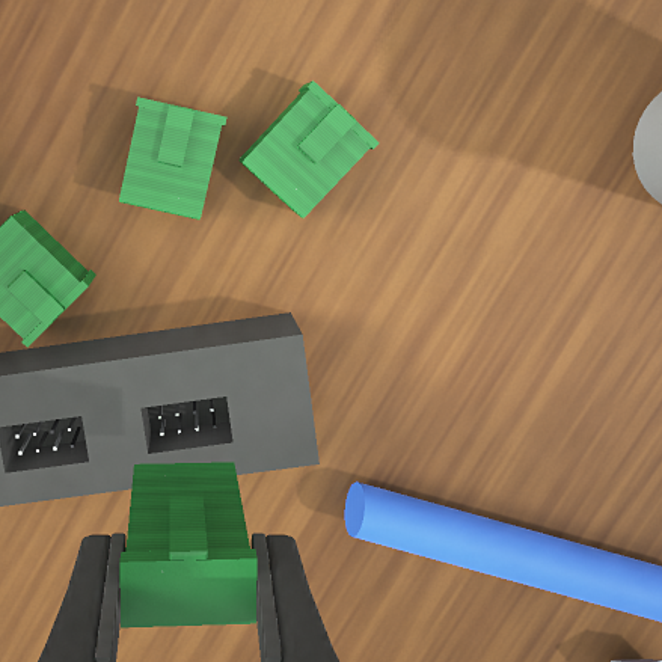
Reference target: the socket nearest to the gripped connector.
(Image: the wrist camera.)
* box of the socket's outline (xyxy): [140, 396, 233, 454]
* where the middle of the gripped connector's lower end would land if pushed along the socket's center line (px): (185, 432)
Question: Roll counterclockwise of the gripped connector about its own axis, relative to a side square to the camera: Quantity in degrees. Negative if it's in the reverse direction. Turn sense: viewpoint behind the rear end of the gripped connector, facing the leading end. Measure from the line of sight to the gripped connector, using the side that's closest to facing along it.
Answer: -2
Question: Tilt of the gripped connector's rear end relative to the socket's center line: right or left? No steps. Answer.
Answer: right
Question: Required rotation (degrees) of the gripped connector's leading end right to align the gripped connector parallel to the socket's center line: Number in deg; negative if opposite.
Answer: 3
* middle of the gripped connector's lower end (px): (184, 487)
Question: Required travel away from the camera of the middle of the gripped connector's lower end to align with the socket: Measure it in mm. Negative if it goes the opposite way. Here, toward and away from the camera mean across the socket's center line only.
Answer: -1.7
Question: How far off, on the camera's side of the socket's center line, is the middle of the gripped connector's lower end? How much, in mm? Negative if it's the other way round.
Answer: -1.7
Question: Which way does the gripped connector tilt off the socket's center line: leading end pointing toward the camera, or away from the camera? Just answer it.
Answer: toward
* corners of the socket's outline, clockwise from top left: (140, 408), (226, 396), (233, 442), (148, 454)
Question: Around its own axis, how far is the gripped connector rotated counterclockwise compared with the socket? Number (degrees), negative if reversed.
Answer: -8
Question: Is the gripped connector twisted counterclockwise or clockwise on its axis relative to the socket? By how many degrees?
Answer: clockwise, 8°
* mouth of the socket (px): (187, 425)
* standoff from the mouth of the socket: 21.0 mm
